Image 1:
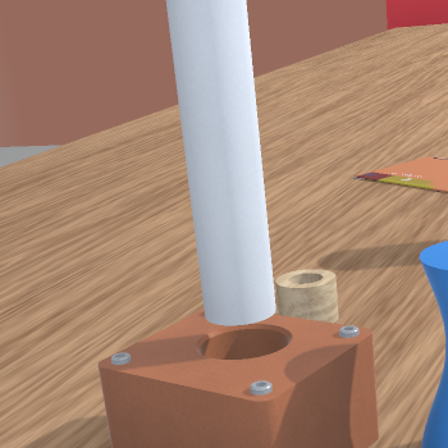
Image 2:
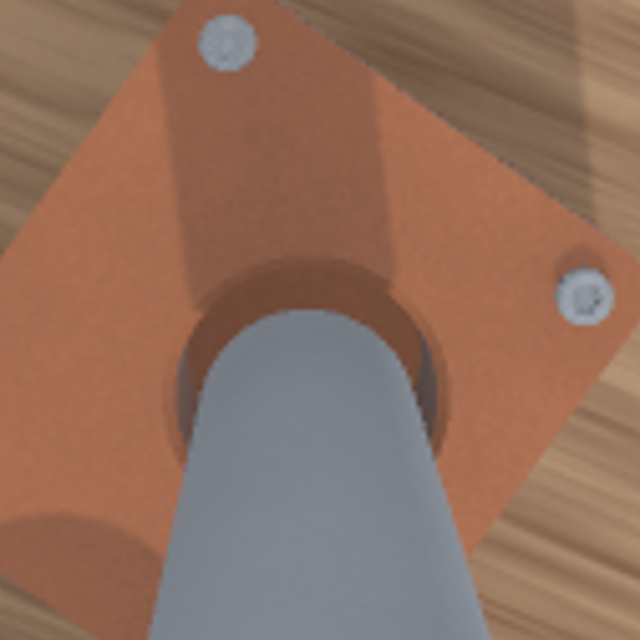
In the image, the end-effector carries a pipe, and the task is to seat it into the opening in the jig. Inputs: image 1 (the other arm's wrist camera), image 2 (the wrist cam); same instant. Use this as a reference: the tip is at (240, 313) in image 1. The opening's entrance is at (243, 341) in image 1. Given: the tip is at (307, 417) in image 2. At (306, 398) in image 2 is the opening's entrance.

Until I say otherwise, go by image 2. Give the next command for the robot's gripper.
It's lined up and straight, so push it straight in.
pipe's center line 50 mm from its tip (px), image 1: (219, 120)
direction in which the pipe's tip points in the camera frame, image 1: [0.11, 0.93, 0.36]
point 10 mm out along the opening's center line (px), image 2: (307, 422)
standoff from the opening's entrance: 7.9 mm
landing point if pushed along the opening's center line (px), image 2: (306, 398)
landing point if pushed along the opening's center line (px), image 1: (243, 341)
